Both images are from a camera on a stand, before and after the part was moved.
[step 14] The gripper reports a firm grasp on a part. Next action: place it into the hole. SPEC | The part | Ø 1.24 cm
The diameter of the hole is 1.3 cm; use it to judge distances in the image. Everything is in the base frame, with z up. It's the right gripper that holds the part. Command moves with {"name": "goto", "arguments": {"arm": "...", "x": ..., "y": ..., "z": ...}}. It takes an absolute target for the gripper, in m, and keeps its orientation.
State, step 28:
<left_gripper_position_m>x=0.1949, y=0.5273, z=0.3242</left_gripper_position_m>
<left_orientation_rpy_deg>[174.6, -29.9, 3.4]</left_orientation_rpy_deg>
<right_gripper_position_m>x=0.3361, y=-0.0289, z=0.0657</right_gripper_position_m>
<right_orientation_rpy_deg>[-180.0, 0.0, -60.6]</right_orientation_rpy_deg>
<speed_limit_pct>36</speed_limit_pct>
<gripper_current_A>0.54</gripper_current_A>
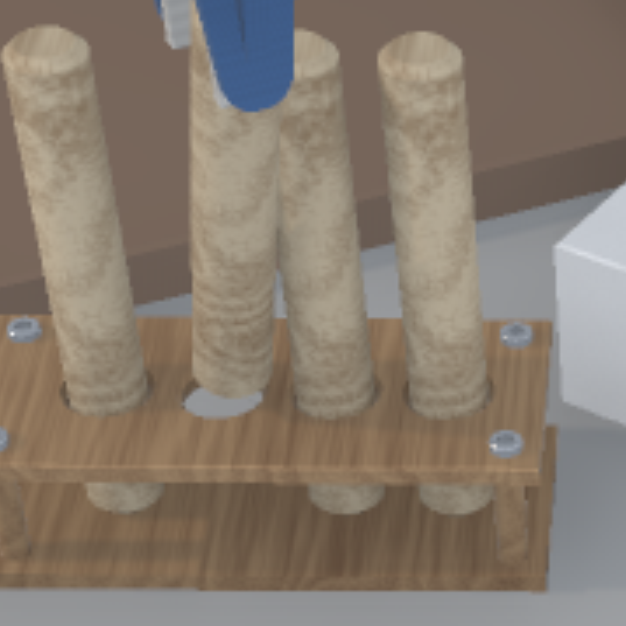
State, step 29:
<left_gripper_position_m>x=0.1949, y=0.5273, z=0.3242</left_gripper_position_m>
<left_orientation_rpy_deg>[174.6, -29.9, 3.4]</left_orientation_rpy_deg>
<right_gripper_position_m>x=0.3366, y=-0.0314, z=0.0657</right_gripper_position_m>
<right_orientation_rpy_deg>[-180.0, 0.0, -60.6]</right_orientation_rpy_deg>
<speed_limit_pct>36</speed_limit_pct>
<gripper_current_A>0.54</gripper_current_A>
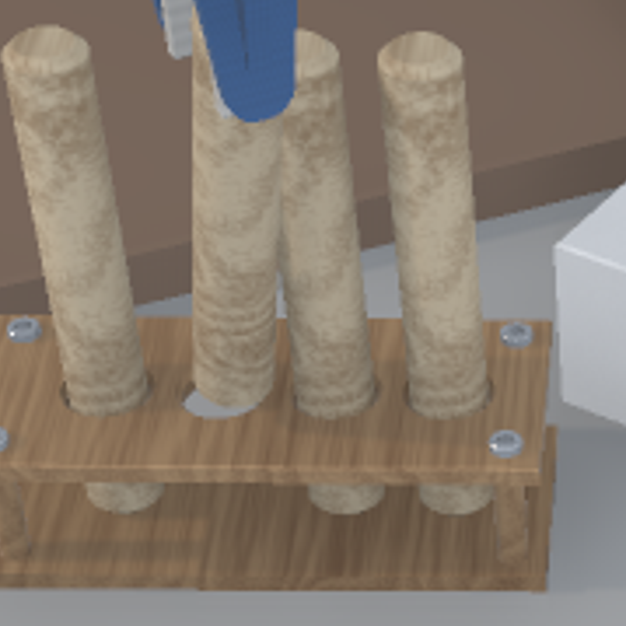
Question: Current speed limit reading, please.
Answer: 36%

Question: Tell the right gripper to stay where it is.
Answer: {"name": "goto", "arguments": {"arm": "right", "x": 0.3366, "y": -0.0314, "z": 0.0657}}

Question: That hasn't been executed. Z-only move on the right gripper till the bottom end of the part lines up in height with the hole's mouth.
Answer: {"name": "goto", "arguments": {"arm": "right", "x": 0.3366, "y": -0.0314, "z": 0.0605}}
